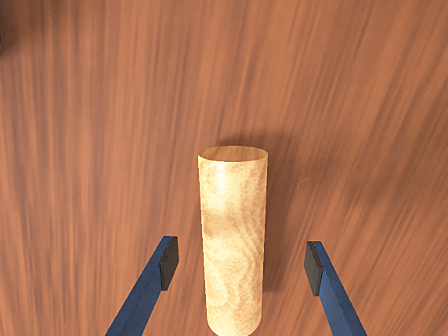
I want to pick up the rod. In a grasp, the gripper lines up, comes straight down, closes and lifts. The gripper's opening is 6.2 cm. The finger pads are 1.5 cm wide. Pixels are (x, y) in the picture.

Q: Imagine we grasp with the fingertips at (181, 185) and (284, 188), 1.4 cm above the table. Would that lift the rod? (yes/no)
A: yes
